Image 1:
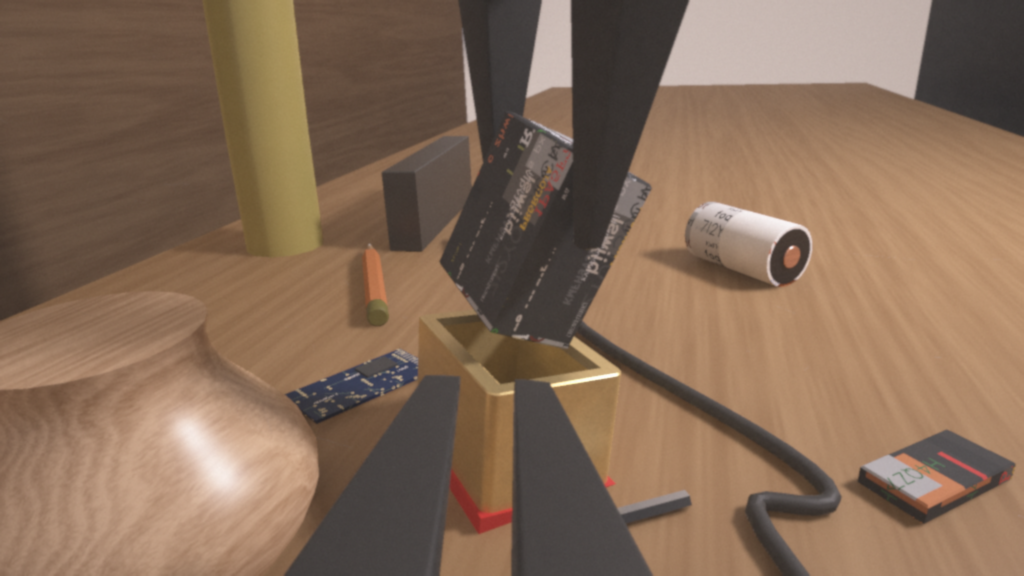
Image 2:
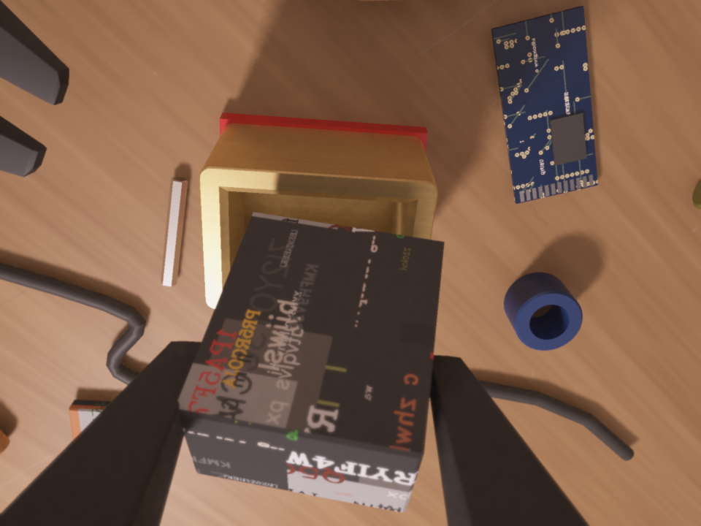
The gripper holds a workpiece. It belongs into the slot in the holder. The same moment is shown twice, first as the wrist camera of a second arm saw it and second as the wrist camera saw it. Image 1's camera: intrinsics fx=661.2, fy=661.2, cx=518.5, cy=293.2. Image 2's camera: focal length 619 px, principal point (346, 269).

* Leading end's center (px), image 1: (499, 304)
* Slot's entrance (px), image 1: (512, 341)
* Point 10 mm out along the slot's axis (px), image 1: (515, 311)
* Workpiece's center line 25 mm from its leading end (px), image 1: (533, 234)
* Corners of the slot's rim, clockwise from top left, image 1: (443, 320), (520, 311), (592, 366), (503, 380)
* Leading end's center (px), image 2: (345, 263)
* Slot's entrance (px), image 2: (315, 249)
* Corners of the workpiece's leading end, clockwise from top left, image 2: (257, 212), (440, 241), (425, 309), (263, 282)
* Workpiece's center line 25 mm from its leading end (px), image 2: (326, 344)
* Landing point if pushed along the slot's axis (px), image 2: (345, 245)
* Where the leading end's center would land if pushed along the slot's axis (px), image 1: (497, 333)
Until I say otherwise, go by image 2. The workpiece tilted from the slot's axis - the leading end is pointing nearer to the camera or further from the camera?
Nearer
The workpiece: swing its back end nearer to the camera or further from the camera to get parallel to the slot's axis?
Nearer
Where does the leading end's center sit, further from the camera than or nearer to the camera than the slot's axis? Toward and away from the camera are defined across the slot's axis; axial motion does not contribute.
Nearer
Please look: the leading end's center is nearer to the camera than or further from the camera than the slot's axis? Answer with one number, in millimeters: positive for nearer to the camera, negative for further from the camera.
1.5
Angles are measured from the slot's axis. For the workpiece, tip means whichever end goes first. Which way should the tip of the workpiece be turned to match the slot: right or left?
Left
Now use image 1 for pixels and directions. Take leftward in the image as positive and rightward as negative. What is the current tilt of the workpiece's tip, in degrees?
21°
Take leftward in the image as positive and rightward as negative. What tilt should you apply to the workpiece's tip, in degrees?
-21°
